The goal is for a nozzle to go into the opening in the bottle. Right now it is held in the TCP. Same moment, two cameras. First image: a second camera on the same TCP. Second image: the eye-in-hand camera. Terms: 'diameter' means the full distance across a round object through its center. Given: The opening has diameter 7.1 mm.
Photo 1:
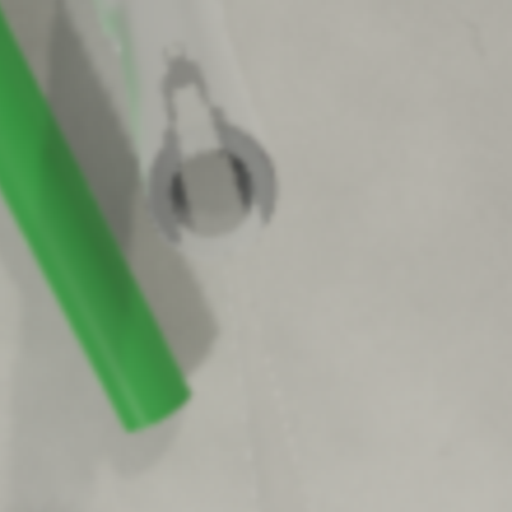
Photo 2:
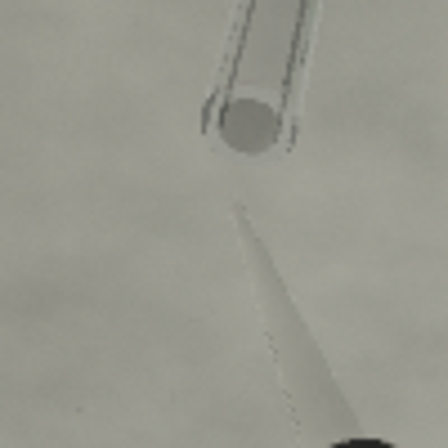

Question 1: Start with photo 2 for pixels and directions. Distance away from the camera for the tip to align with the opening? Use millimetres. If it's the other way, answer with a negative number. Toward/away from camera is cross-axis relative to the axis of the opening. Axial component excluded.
+0.3
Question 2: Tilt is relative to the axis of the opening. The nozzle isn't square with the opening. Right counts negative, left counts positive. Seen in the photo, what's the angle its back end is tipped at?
-17°
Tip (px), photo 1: (234, 269)
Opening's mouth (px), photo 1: (212, 194)
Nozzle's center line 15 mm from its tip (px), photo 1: (261, 402)
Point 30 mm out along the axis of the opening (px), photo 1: (248, 330)
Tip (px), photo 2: (232, 199)
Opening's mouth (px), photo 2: (248, 126)
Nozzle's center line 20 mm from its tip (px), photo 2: (272, 297)
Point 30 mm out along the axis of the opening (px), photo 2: (215, 265)
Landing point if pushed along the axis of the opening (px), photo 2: (250, 124)
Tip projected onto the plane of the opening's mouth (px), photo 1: (214, 195)
